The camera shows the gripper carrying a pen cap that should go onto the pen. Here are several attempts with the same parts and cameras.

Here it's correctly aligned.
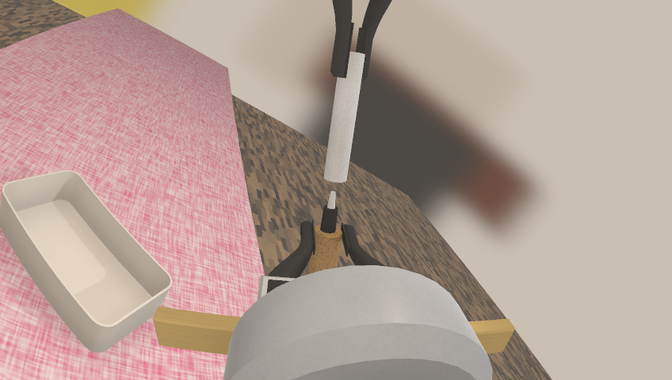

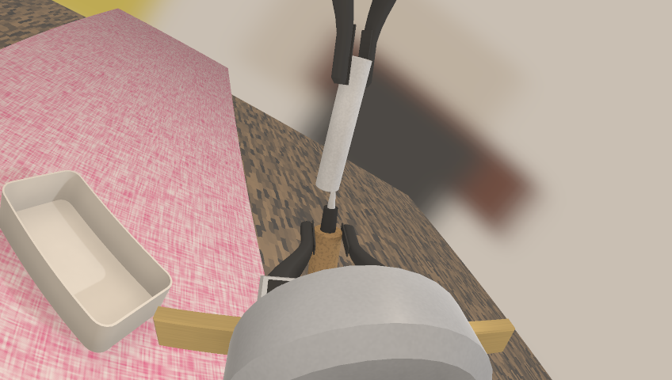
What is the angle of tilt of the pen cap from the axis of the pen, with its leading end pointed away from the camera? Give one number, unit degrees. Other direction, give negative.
7.4
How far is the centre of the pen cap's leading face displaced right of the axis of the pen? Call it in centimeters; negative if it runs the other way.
-0.28
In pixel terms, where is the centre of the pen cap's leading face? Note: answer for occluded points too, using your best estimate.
(327, 186)
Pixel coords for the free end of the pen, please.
(333, 191)

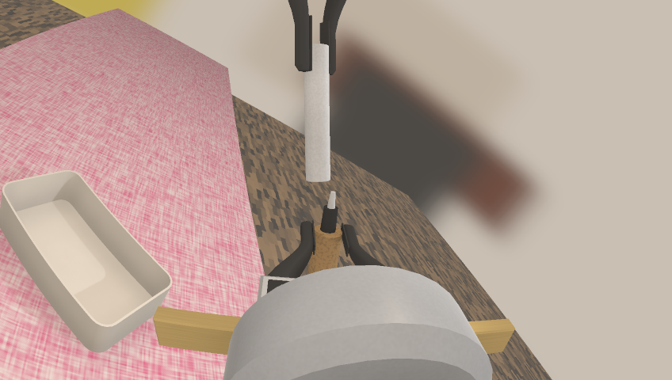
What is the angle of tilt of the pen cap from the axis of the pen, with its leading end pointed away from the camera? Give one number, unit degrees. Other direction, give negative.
-8.0
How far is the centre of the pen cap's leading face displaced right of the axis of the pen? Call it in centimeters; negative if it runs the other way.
-0.67
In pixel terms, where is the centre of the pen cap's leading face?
(318, 180)
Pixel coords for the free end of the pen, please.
(333, 191)

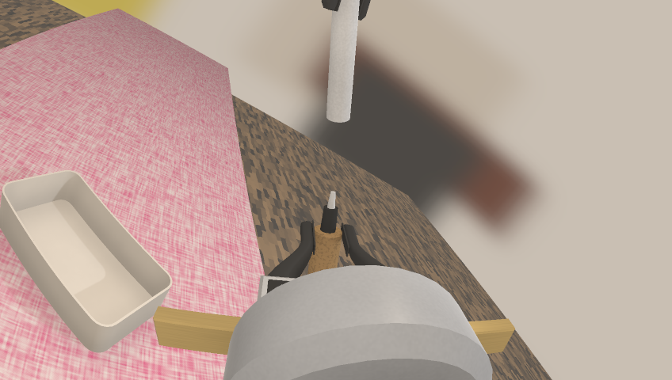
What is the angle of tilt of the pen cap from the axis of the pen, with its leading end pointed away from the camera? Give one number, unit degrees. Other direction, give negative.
17.2
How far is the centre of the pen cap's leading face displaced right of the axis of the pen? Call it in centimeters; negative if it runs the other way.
-0.22
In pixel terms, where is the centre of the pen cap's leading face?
(338, 118)
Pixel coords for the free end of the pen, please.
(333, 191)

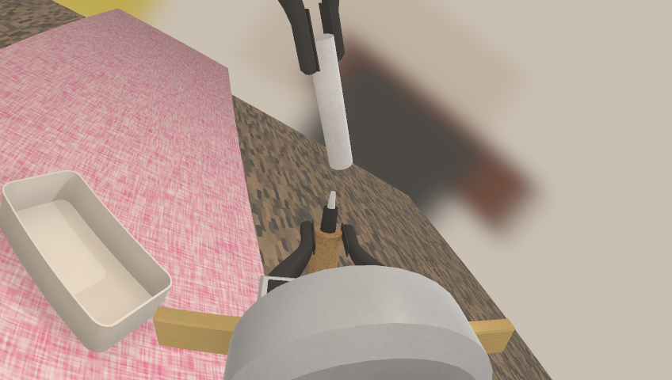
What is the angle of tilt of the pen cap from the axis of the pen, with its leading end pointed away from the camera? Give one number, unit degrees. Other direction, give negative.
21.6
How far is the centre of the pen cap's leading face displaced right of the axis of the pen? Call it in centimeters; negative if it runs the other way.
0.16
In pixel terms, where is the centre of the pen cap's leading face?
(341, 163)
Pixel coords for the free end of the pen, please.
(333, 191)

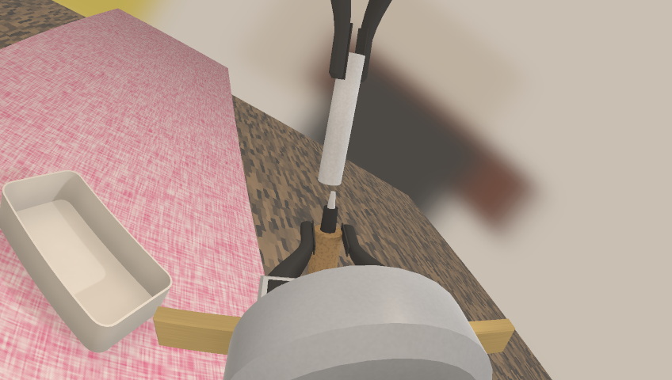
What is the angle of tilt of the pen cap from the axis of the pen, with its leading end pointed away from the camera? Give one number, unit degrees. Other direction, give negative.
-0.3
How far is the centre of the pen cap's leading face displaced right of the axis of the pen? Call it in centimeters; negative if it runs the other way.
-0.22
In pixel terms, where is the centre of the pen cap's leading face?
(329, 182)
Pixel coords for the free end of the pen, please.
(333, 191)

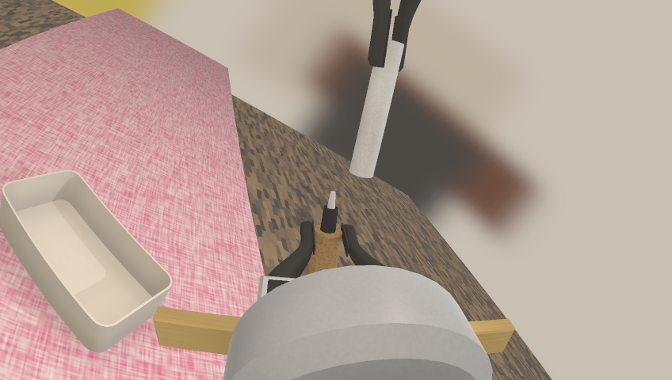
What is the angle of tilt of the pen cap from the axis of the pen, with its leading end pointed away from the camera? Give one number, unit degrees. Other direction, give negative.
0.5
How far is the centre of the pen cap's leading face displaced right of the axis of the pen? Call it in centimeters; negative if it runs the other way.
1.02
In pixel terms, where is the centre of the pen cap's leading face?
(360, 174)
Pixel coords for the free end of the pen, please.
(333, 191)
